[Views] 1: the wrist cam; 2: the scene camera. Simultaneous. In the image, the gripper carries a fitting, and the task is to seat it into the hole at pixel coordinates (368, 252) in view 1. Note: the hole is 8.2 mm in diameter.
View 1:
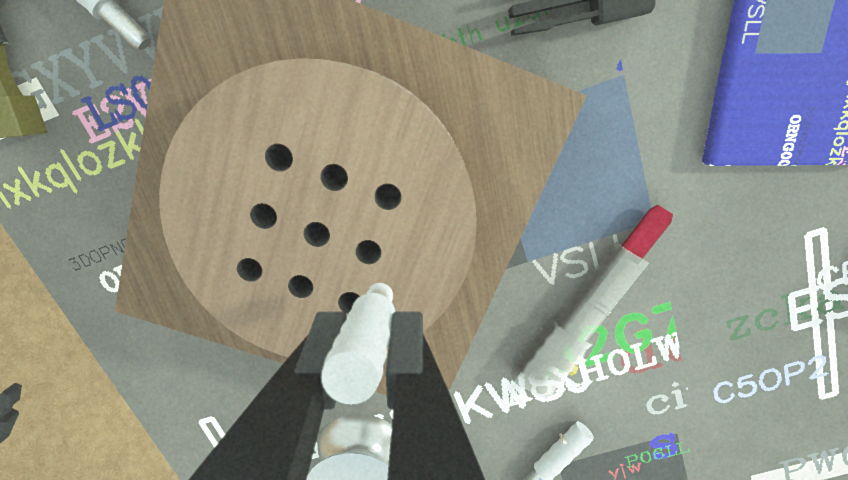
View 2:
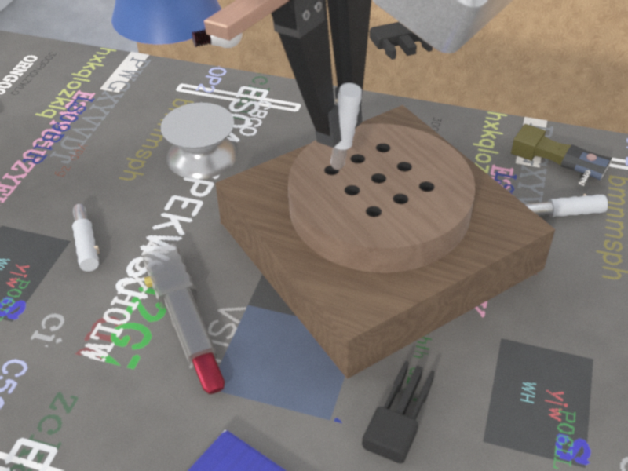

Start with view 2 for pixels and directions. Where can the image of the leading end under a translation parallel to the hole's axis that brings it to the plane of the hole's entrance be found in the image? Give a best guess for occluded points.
[336, 191]
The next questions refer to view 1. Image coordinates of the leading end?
[380, 293]
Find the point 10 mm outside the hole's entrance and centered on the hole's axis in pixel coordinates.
[364, 264]
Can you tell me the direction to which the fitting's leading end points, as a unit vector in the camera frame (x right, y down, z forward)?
[0.02, -0.19, 0.98]
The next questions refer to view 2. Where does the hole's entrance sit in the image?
[352, 190]
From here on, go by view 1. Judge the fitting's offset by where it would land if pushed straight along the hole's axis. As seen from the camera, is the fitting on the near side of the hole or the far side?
far
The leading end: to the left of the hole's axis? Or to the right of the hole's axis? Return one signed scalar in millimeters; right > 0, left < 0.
6.7
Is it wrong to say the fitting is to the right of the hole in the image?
No
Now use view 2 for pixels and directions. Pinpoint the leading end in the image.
[337, 165]
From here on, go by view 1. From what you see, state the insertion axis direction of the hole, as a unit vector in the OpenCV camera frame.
[0.01, -0.33, 0.94]
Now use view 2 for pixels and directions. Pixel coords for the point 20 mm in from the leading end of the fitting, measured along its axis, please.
[342, 136]
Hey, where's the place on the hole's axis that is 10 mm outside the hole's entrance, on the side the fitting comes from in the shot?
[352, 175]
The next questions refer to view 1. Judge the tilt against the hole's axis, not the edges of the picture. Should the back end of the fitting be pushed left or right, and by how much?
Right, 3°
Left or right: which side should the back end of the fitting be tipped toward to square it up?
Right
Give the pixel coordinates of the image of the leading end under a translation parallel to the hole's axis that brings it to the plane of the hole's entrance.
[386, 269]
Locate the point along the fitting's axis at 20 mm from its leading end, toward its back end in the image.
[371, 319]
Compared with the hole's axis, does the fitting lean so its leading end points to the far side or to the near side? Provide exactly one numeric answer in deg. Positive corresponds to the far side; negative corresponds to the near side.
8
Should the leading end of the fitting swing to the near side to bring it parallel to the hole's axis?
yes
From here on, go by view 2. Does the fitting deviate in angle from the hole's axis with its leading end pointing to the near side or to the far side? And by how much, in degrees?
4 degrees to the far side
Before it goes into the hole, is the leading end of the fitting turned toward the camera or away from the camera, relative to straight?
away
